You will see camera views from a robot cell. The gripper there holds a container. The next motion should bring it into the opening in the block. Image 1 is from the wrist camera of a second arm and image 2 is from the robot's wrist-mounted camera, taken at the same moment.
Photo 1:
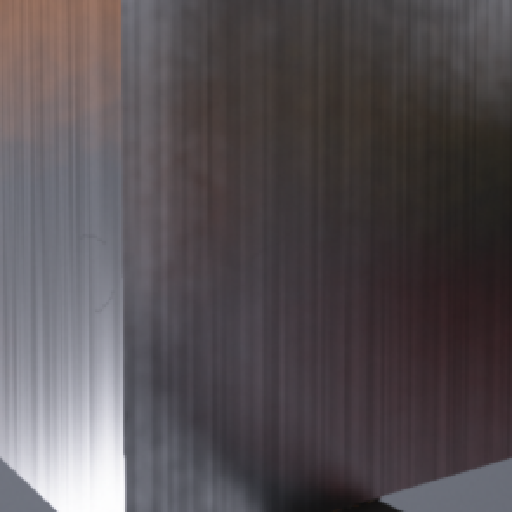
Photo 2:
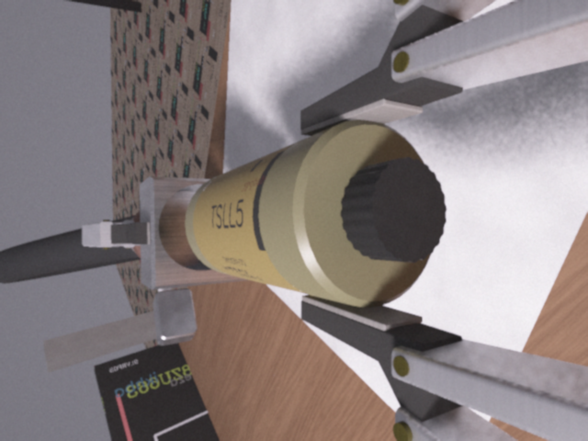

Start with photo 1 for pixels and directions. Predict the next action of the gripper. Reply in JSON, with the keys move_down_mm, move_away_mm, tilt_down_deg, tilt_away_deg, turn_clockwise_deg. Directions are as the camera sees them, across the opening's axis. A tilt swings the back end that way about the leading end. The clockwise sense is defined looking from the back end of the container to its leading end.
{"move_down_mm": -0.9, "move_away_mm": -0.7, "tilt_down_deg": 0, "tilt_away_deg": 0, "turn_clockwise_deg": 0}
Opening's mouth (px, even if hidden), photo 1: (184, 238)
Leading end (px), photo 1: (60, 232)
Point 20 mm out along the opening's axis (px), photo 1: (131, 234)
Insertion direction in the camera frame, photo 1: [0.49, 0.02, -0.87]
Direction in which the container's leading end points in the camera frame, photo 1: [0.49, 0.02, -0.87]
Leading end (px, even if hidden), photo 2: (234, 223)
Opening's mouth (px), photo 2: (203, 227)
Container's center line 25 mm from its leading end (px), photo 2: (253, 222)
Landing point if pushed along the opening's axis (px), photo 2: (202, 226)
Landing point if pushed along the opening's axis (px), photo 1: (187, 244)
